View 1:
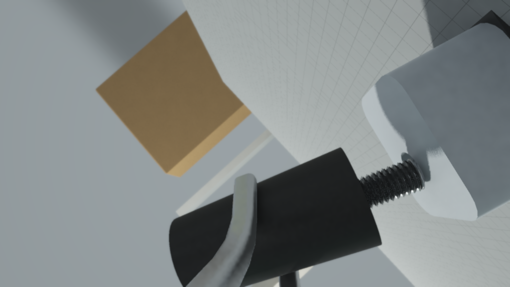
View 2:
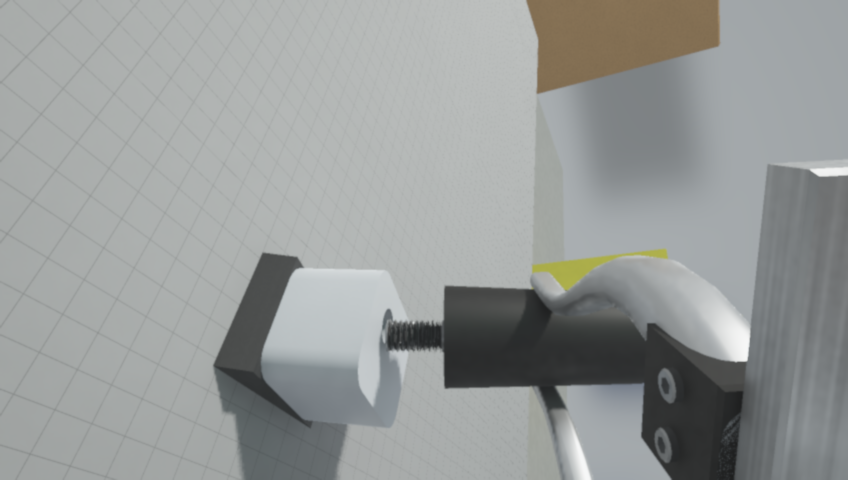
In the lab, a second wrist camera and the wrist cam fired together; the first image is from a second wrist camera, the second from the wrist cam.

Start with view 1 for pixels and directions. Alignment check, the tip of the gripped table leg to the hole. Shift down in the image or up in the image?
up
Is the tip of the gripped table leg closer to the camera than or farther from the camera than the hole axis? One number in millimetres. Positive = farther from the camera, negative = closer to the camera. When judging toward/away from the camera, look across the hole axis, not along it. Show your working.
View 1: tip at [417, 173], hole at [412, 168]
View 2: tip at [387, 335], hole at [387, 326]
Let g be the gap along the axis, d the offset away from view 1's camera, and s the offset downward in view 1
s ≈ 1.9 mm
In view 1 it looks -0.3 mm out along the axis: 0.95 g + 0.32 d = -0.3
In view 2 it looks 2.7 mm across the axis (down is positive): -0.93 d - 0.37 s = 2.7
Solving: g = 0.9 mm, d = -3.7 mm
So: -3.7
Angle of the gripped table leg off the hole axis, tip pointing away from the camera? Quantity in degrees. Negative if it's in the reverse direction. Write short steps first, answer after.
If it were straight, the gripped table leg would be seen about 71° from end-on
It's seen about 77° from end-on
Its tail end leans 77 - 71 = 6° farther from the camera, so its tip points closer to the camera
So: -6
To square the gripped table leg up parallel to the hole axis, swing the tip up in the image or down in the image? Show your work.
Tip at [417, 173]
50 mm back along its center line: [257, 232]
If it were straight, that would be at [264, 256]
The difference has a component of 25.2 px up in the image
At about 3.48 px/mm, that's 25.2 / 3.48 = 7.2 mm
Its tail end leans asin(7.2 / 50) = 8° that way, so its tip points down in the image
So: up
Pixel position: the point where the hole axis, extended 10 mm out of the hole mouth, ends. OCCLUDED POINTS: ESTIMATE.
[383, 184]
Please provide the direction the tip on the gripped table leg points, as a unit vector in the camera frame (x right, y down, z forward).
[0.92, -0.37, -0.12]
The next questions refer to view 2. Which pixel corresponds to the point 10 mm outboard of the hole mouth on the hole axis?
[419, 328]
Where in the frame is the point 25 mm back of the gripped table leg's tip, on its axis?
[470, 336]
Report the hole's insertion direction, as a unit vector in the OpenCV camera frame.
[-0.97, -0.01, 0.24]
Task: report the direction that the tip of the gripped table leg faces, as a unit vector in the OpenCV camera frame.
[-1.00, 0.00, 0.07]
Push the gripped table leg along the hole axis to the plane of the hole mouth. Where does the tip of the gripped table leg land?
[384, 335]
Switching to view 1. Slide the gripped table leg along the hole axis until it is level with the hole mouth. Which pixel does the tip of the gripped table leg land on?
[420, 172]
